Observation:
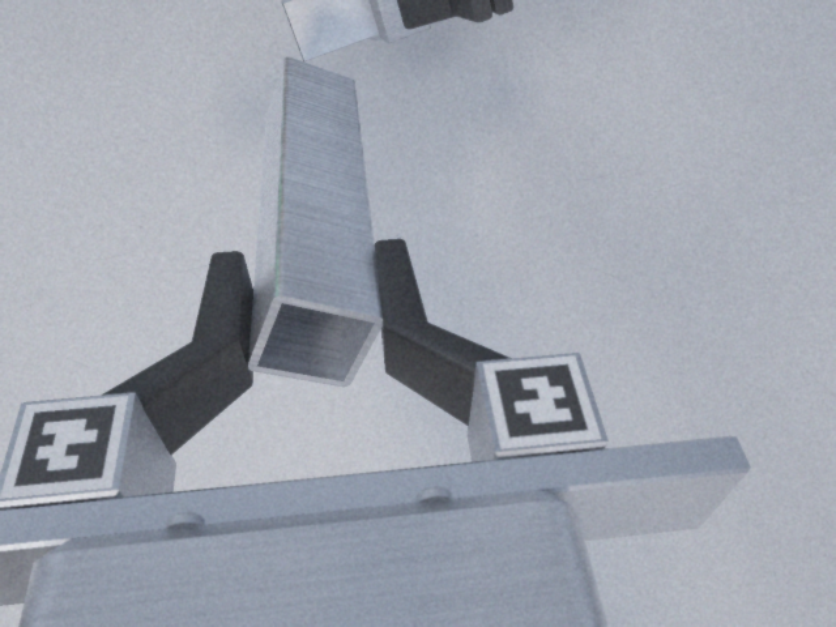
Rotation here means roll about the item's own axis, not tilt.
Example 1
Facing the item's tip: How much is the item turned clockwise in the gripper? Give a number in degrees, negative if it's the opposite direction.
-23.8
